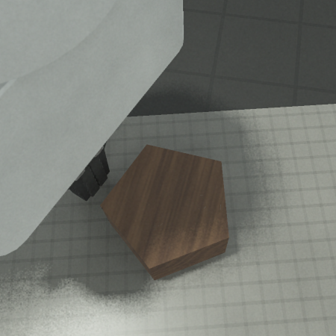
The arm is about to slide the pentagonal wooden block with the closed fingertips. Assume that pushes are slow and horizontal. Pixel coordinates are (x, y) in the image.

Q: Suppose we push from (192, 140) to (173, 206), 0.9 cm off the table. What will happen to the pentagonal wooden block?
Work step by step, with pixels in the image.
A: In the image, it goes mostly down.
The center of mass is at (170, 211).
The push's line passes through the center of mass.
Pushing down, through the center of mass, slides it with almost no turn.
Answer: It slides along with almost no turn.
